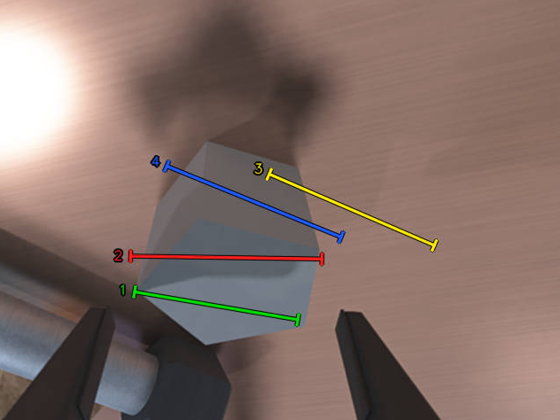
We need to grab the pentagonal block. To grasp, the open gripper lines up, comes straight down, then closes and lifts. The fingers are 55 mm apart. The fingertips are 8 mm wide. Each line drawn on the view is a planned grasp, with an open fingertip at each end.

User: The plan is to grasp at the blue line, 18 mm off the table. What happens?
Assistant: It's held firmly, and lifts cleanly.
